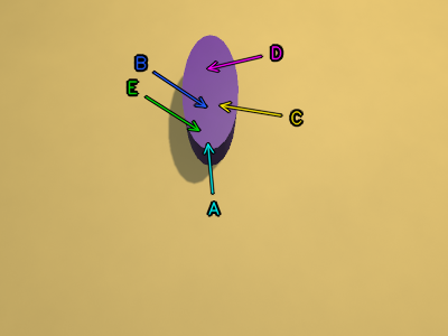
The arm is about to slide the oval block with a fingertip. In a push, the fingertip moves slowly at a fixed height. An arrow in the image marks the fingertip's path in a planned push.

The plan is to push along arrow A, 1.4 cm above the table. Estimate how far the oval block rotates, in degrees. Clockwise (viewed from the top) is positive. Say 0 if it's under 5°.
0
